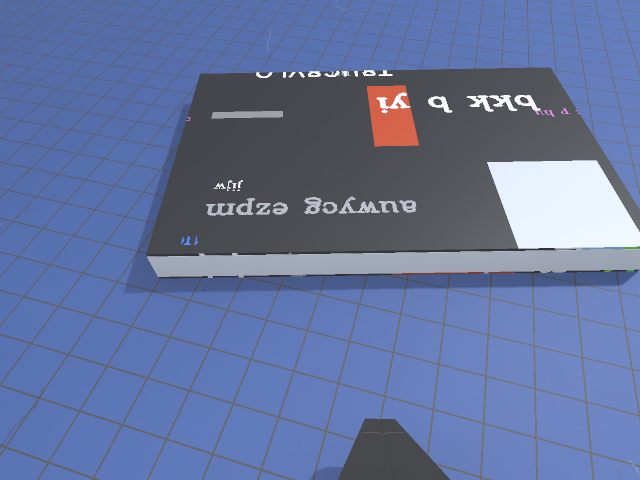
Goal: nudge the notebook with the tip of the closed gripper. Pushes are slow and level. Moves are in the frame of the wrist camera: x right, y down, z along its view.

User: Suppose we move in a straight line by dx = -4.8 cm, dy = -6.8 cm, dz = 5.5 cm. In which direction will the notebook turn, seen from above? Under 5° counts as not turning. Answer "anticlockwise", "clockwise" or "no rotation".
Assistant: clockwise

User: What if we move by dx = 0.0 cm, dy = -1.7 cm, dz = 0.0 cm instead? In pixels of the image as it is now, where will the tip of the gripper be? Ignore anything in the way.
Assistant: (377, 360)

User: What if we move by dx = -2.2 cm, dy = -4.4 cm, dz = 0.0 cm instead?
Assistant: (268, 228)

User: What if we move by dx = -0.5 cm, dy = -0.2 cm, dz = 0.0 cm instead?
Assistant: (354, 436)
